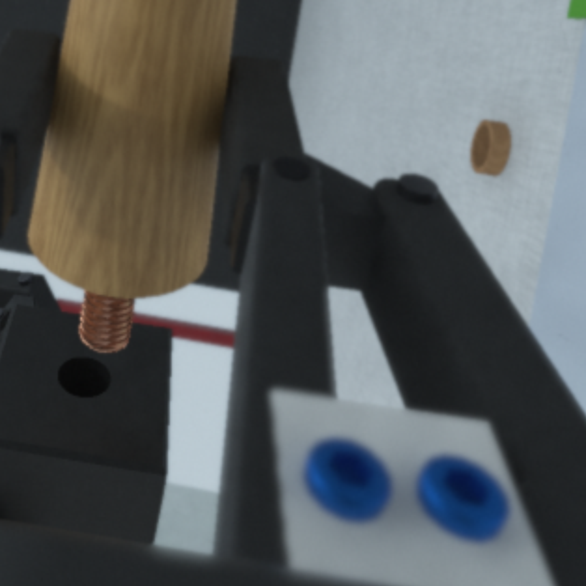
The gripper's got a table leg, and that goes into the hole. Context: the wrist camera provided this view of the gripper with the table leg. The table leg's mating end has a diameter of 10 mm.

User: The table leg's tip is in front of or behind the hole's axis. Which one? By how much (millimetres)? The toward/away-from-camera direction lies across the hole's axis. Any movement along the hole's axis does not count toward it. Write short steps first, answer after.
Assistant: Tip at (103, 335), hole at (84, 376)
Gap along the axis ≈ 15.4 mm
Pushed straight in, it lands at (96, 394)
Its miss has a component of 15.4 px toward the viewer
Scale that way ≈ 3.74 px/mm
Offset = 15.4 / 3.74 = 4.1 mm
So: In front, 4.1 mm
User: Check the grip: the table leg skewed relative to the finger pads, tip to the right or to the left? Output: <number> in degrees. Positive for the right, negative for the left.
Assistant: -1
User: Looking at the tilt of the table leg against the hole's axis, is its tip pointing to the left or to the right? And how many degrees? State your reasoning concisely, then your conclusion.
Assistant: Tip at (103, 335)
50 mm back along its center line: (138, 101)
If it were straight, that would be at (133, 104)
The difference has a component of 4.5 px to the right
At about 6.07 px/mm, that's 4.5 / 6.07 = 0.7 mm
Its rear end leans asin(0.7 / 50) = 1° that way, so its tip points to the left
So: Left, 1°
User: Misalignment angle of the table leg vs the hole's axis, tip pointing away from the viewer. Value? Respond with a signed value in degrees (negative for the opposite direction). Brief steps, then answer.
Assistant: If it were straight, the table leg would be seen about 47° from end-on
It's seen about 49° from end-on
Its rear end leans 49 - 47 = 2° away from the viewer, so its tip points toward the viewer
So: -2
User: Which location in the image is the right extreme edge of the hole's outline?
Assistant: (110, 380)
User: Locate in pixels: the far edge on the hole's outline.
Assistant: (86, 357)
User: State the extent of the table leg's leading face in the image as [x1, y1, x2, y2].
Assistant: [79, 319, 128, 353]
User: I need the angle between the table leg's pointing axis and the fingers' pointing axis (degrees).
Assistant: 93°
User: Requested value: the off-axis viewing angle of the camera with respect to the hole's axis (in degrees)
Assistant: 44°
